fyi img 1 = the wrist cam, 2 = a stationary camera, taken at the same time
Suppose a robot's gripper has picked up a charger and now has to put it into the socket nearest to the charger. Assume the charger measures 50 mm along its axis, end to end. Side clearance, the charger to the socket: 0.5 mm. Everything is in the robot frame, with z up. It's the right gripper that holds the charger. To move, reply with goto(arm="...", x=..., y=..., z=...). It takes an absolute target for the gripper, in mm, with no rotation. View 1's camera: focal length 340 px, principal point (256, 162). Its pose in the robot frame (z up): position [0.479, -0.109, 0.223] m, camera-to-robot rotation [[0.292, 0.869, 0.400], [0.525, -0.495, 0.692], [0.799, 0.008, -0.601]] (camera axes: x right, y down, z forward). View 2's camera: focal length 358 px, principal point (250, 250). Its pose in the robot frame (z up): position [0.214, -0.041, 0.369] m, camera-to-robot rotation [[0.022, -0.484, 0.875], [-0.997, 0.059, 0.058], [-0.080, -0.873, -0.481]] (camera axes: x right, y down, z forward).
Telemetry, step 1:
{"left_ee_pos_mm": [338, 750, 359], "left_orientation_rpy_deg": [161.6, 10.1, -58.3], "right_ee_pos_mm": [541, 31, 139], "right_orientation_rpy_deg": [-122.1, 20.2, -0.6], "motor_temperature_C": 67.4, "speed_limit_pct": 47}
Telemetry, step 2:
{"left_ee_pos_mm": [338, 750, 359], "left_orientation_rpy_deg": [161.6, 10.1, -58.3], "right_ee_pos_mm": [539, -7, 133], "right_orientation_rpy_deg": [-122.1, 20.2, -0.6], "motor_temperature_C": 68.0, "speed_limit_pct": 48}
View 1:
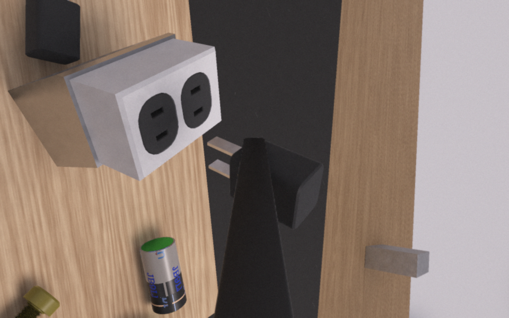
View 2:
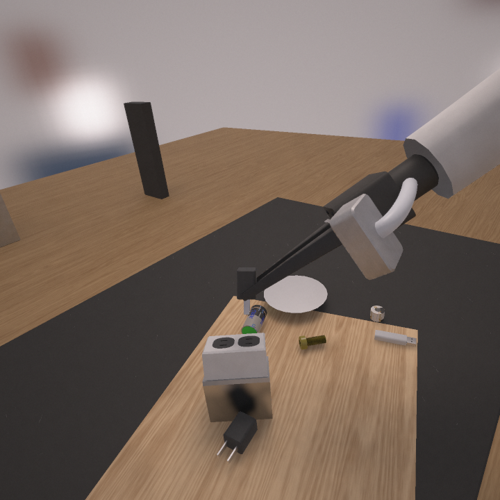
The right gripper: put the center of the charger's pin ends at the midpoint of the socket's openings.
goto(arm="right", x=523, y=-7, z=106)
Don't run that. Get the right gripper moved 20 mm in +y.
goto(arm="right", x=539, y=13, z=133)
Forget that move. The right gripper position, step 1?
[541, 31, 139]
